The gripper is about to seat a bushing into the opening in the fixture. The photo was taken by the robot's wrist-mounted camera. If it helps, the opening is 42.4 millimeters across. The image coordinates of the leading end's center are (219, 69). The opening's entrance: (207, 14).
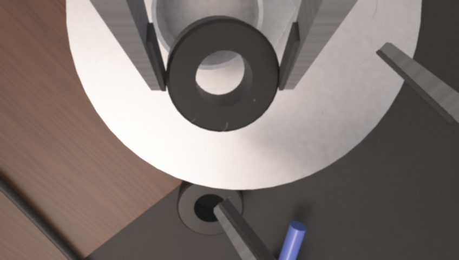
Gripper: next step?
Tilt the bushing's back end 6.2° left, pivoting on its leading end. Move the bushing 4.4 mm left and 18.1 mm up in the image. Then push it straight in.
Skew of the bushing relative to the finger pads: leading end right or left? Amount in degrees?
left, 6.2°
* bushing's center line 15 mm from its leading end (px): (224, 79)
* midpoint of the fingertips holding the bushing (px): (222, 82)
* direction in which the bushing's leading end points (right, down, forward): [-0.13, -0.36, 0.92]
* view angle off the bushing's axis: 13.5°
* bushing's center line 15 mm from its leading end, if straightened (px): (219, 78)
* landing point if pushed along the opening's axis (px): (218, 58)
